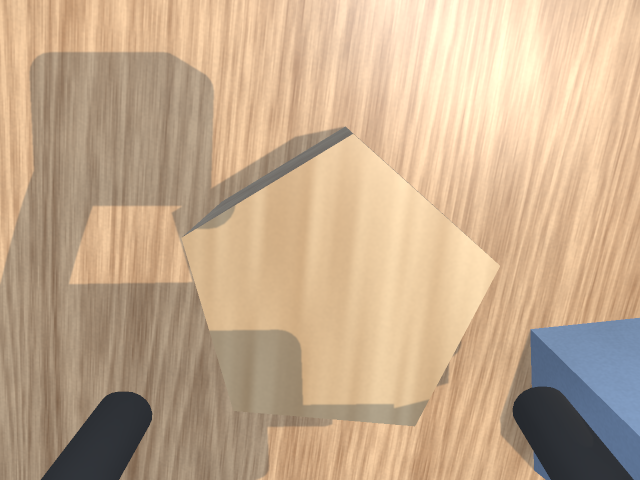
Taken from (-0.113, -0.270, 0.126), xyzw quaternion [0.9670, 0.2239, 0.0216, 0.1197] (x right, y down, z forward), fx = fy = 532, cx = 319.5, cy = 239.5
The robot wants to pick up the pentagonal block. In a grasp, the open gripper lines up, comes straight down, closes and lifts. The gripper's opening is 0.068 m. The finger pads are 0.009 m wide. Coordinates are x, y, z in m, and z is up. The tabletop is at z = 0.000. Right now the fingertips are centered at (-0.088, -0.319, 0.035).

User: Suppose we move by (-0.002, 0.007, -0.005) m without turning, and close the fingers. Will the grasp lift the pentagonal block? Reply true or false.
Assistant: true

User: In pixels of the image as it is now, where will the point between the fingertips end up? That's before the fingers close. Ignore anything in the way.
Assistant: (336, 363)

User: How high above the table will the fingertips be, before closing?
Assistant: 0.030 m
